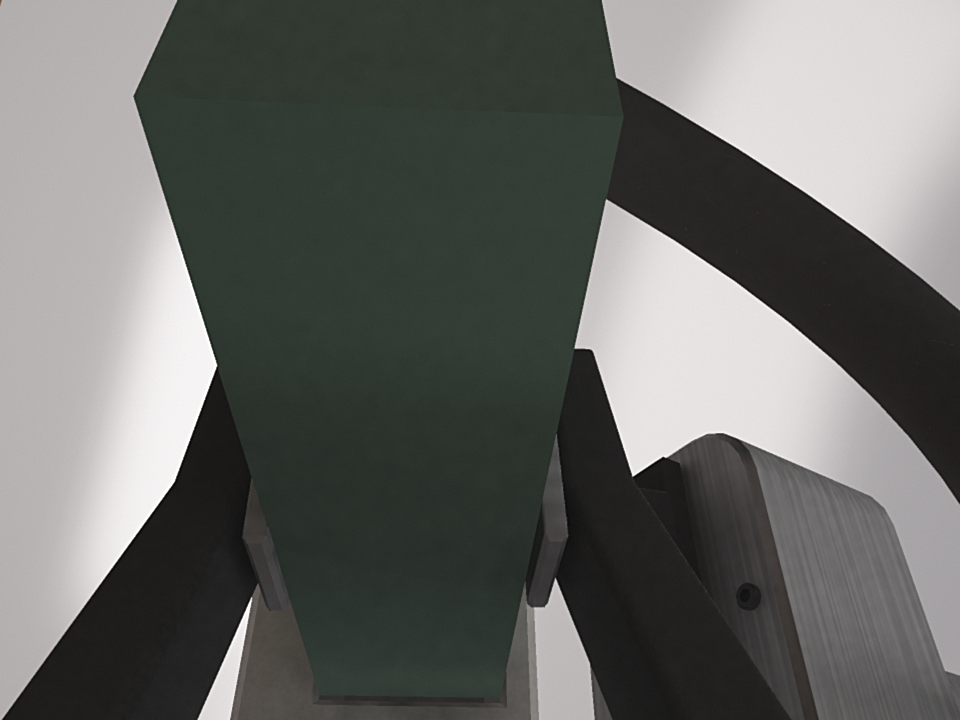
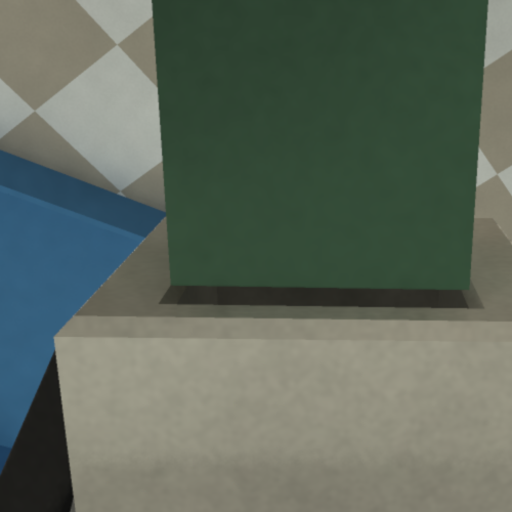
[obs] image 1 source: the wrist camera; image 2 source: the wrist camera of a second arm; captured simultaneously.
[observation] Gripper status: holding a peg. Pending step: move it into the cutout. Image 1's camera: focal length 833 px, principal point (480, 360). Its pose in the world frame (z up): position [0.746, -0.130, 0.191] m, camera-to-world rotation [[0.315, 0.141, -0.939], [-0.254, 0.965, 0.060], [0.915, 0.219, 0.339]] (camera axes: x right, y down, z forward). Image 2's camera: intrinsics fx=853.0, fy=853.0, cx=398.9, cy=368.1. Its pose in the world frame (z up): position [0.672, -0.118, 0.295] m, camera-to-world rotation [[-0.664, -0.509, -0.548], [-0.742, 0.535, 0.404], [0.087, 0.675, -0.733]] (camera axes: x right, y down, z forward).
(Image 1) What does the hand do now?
It's lined up and straight, so guide it straight in.
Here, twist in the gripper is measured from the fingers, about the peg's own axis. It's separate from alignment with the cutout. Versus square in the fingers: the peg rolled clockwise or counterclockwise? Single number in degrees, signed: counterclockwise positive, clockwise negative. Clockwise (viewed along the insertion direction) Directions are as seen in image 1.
-2
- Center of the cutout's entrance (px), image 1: (414, 611)
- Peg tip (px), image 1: (414, 609)
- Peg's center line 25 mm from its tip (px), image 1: (412, 522)
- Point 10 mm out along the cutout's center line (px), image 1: (413, 581)
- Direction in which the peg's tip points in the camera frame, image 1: [-0.05, 0.63, 0.77]
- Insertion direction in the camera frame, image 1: [-0.06, 0.63, 0.77]
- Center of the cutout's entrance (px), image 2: (326, 263)
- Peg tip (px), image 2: (325, 252)
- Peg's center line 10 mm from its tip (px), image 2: (325, 139)
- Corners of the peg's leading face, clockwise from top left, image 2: (213, 222), (439, 227), (469, 290), (170, 285)
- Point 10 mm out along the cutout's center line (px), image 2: (327, 153)
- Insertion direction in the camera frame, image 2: [-0.03, 0.93, 0.37]
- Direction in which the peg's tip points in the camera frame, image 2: [-0.03, 0.93, 0.37]
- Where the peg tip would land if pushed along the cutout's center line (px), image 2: (325, 264)
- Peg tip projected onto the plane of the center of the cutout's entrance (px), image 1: (414, 612)
